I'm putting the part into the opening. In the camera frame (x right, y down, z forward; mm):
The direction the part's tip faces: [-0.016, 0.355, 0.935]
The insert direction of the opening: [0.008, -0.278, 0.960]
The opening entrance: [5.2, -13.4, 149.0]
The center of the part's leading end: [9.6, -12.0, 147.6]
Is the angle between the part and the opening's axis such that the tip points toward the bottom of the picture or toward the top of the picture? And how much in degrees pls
37° down
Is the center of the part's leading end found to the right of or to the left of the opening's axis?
Right
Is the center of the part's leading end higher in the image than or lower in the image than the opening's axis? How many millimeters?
1 mm lower
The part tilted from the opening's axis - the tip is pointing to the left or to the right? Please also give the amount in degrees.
1° left
